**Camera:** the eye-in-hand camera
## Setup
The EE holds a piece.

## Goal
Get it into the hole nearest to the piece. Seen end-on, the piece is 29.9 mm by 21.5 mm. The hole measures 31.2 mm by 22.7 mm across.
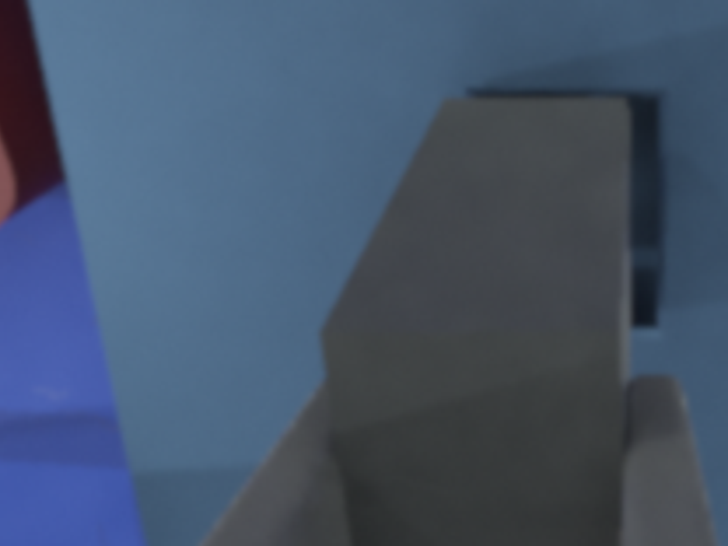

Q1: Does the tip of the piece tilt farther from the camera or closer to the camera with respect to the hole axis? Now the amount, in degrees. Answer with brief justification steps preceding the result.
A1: If it were straight, the piece would be seen about 19° from end-on
It's seen about 21° from end-on
Its back end leans 21 - 19 = 2° farther from the camera, so its tip points closer to the camera
So: 2° closer

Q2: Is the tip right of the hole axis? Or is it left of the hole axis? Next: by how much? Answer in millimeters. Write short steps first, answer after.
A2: Tip at [541, 218], hole at [569, 219]
Gap along the axis ≈ 4.1 mm
Pushed straight in, it lands at [543, 208]
Its miss has a component of 27.4 px left
Scale that way ≈ 7.95 px/mm
Offset = 27.4 / 7.95 = 3.4 mm
So: 3.4 mm left

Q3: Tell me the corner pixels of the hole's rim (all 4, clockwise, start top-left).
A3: [472, 95], [660, 96], [657, 332], [486, 331]

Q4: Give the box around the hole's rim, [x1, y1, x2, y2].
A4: [472, 95, 660, 332]

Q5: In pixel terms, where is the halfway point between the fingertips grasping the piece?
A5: [505, 419]

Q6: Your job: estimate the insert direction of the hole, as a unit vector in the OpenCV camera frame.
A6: [-0.02, -0.44, 0.90]

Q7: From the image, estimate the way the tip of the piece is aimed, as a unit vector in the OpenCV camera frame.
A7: [-0.02, -0.48, 0.88]

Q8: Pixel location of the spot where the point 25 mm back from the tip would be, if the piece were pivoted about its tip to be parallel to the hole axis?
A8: [524, 294]
